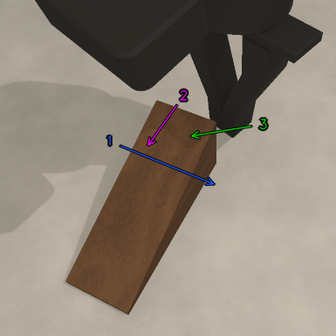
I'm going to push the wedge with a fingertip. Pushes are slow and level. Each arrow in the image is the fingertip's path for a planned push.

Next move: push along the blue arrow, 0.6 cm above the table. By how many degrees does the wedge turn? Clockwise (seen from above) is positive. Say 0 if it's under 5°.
56
